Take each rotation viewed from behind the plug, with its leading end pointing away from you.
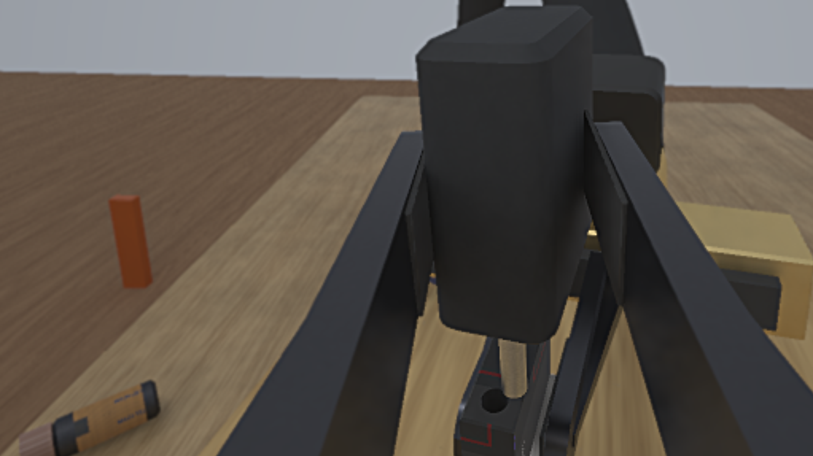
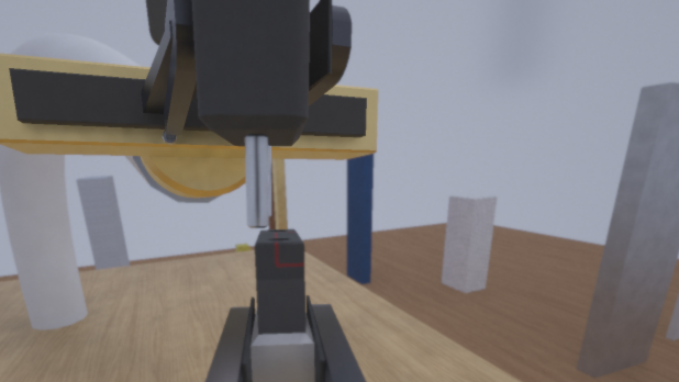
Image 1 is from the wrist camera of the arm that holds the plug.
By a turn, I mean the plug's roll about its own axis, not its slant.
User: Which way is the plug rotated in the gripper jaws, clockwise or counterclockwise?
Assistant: Clockwise
